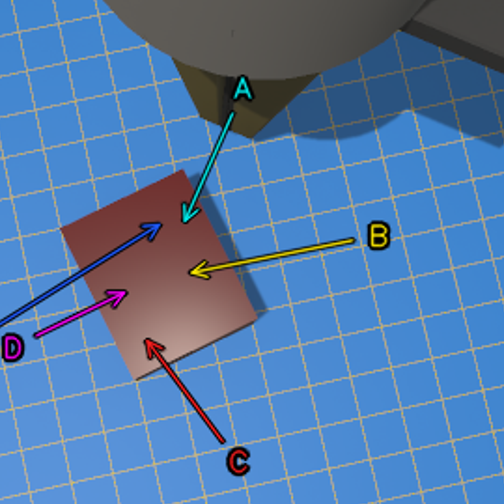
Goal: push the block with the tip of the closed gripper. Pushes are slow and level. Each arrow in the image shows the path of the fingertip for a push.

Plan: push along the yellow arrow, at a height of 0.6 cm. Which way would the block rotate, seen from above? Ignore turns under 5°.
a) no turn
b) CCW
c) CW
a
